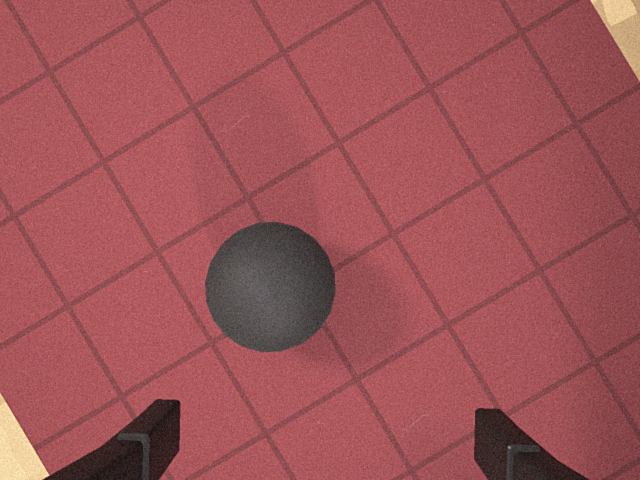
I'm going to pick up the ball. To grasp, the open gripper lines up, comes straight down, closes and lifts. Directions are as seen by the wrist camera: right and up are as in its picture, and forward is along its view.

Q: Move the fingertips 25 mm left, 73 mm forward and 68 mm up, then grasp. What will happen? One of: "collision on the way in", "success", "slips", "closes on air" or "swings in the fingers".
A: slips

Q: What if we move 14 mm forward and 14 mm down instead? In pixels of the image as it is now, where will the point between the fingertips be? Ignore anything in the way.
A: (326, 454)

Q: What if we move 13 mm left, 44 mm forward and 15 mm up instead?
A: (291, 346)

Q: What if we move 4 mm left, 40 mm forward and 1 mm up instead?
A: (314, 384)

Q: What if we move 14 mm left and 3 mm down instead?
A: (279, 440)

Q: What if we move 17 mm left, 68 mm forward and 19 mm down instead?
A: (286, 407)

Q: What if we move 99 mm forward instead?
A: (323, 350)

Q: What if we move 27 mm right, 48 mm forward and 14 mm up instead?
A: (390, 346)

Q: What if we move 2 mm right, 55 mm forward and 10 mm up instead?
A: (328, 351)
